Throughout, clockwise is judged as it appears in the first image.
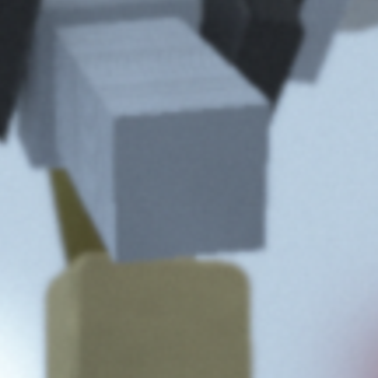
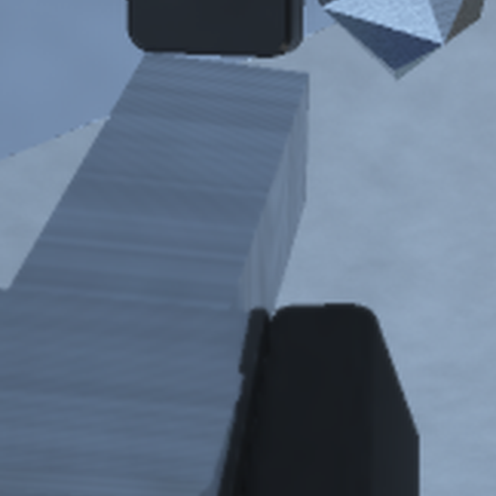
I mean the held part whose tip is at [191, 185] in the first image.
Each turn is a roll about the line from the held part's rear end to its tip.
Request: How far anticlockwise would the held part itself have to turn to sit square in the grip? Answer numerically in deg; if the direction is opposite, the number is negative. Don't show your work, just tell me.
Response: -12
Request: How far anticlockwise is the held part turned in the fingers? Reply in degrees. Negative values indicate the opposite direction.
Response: +12
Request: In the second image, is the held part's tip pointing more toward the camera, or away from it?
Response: away
